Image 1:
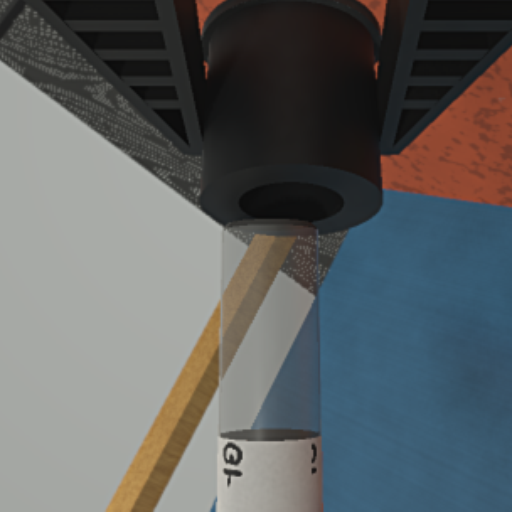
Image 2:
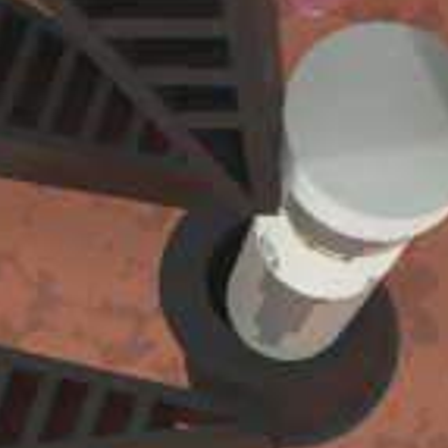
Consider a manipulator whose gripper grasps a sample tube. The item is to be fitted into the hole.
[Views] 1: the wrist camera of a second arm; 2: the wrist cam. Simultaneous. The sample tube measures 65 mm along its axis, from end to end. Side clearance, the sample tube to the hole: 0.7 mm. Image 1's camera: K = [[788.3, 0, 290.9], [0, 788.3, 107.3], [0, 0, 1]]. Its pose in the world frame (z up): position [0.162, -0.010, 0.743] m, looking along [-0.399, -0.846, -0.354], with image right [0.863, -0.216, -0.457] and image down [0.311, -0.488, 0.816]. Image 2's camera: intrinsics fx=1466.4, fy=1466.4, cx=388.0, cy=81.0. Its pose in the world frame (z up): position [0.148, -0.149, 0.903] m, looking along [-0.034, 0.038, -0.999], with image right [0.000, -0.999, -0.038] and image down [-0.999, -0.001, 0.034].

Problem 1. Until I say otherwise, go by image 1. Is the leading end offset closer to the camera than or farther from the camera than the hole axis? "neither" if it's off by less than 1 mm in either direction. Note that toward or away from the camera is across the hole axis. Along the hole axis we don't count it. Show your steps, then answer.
Image 1: leading end at [270, 224], hole at [291, 204]
Image 2: leading end at [287, 300], hole at [269, 275]
Let g be the gap along the axis, d the offset away from image 1's camera, and s the offset to the right in image 1
s ≈ -3.5 mm
In image 1 it looks 3.4 mm out along the axis: 0.92 g + 0.39 d + 0.01 s = 3.4
In image 2 it looks 1.1 mm across the axis (right is positive): 0.83 d + 0.56 s = 1.1
Solving: g = 2.2 mm, d = 3.7 mm
=> farther
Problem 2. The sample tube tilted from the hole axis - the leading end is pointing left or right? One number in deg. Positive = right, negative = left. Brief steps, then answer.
Leading end at [270, 224]
30 mm back along its center line: [270, 419]
If it were straight, that would be at [267, 417]
The difference has a component of 2.1 px right
At about 6.64 px/mm, that's 2.1 / 6.64 = 0.3 mm
Its tail end leans asin(0.3 / 30) = 1° that way, so its leading end points left
=> -1
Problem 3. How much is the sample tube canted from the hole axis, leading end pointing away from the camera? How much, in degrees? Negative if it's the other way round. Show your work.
If it were straight, the sample tube would be seen about 68° from end-on
It's seen about 82° from end-on
Its tail end leans 82 - 68 = 14° farther from the camera, so its leading end points closer to the camera
=> -14
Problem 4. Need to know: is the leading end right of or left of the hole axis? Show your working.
Leading end at [270, 224], hole at [291, 204]
Gap along the axis ≈ 2.2 mm
Pushed straight in, it lands at [270, 212]
Its miss has a component of 21.0 px left
Scale that way ≈ 6.07 px/mm
Offset = 21.0 / 6.07 = 3.5 mm
=> left
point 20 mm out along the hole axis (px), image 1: [291, 327]
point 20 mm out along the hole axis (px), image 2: [252, 222]
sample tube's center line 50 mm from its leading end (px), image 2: [357, 174]
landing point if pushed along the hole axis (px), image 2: [289, 306]
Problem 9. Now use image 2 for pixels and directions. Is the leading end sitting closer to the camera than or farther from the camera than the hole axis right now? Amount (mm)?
closer, 4.9 mm
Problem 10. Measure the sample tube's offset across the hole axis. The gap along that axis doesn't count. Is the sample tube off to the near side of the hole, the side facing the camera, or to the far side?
near
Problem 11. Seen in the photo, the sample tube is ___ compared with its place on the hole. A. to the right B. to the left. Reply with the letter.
A
